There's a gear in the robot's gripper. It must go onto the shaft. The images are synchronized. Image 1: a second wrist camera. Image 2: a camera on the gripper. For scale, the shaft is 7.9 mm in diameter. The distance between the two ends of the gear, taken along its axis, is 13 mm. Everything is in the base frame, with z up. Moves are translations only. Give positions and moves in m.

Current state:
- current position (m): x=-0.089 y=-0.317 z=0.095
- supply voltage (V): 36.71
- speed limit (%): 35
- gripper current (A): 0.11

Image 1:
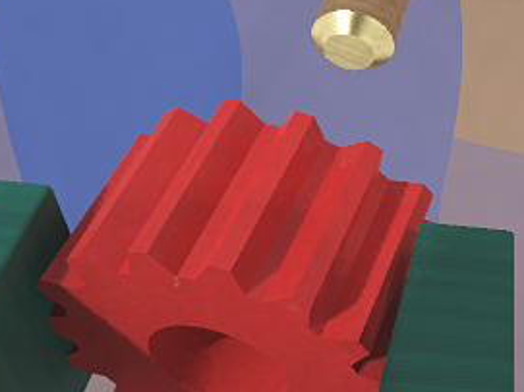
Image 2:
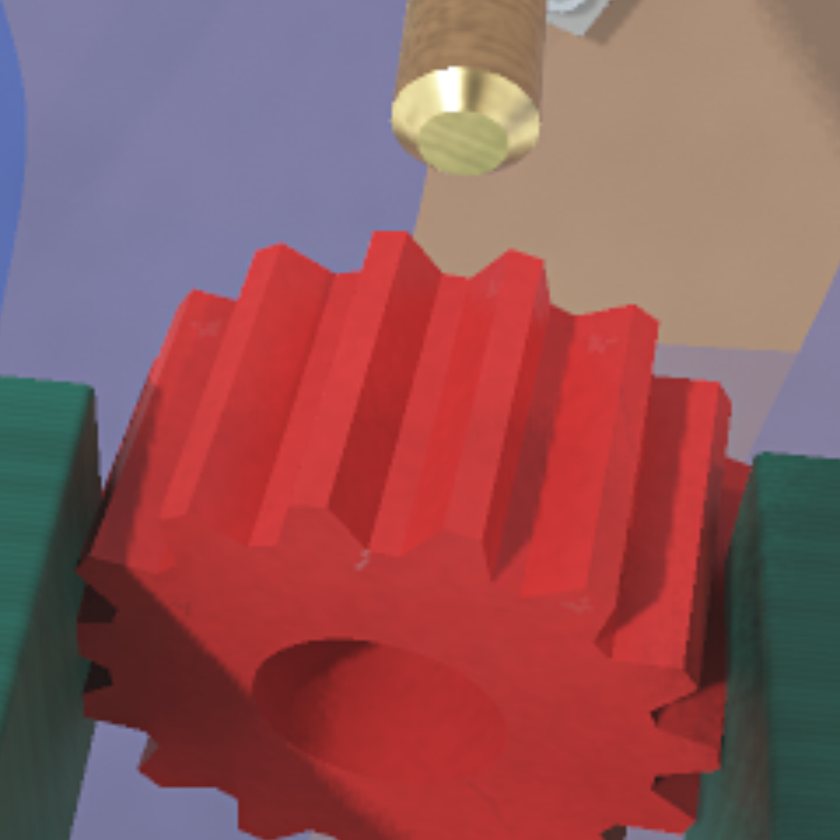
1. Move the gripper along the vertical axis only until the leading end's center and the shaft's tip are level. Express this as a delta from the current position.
x=0.000 y=0.000 z=-0.019
